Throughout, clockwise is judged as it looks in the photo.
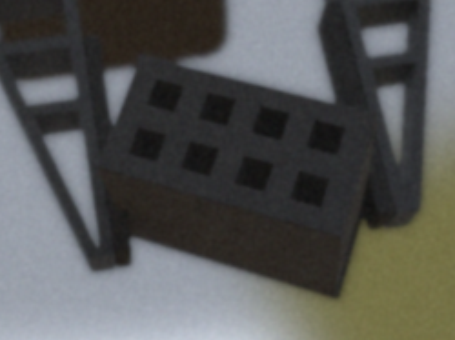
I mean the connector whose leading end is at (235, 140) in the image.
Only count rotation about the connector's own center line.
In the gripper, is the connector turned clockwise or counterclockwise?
clockwise
